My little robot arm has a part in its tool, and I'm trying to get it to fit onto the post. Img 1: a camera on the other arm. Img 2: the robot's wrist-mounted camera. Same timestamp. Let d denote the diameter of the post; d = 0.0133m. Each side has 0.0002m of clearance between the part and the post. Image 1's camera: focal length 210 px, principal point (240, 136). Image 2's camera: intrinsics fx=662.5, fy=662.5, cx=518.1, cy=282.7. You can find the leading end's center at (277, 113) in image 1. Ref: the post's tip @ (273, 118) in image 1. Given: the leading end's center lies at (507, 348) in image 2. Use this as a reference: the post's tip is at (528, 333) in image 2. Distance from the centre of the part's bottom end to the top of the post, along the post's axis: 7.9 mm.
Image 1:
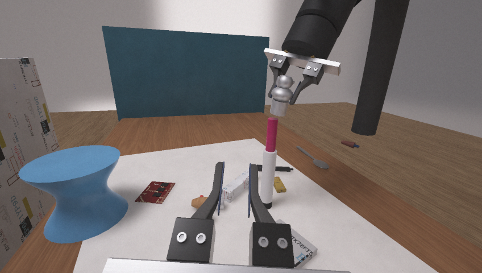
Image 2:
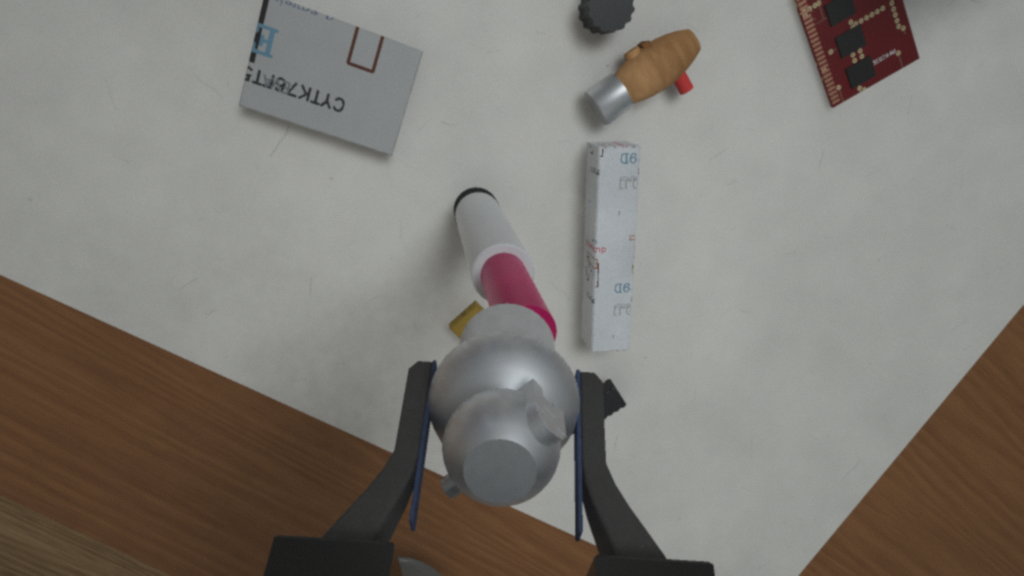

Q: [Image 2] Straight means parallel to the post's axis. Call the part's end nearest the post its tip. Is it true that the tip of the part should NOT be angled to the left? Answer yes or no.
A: no
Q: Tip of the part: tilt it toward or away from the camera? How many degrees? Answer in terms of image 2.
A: Toward, 4°
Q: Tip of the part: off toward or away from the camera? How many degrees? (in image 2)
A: Away, 4°
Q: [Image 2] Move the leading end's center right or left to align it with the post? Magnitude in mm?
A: 5.4 mm right
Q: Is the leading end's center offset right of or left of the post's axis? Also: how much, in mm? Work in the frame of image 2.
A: 5.4 mm left
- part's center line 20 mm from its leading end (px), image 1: (281, 98)
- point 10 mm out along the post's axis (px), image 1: (273, 111)
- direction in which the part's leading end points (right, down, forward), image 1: [-0.15, 0.89, 0.44]
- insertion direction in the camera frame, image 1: [-0.03, 0.94, 0.35]
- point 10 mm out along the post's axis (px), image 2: (535, 351)
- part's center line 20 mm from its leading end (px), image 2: (504, 390)
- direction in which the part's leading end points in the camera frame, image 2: [0.01, -0.29, 0.96]
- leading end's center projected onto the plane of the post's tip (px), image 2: (502, 334)
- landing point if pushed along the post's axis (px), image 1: (277, 119)
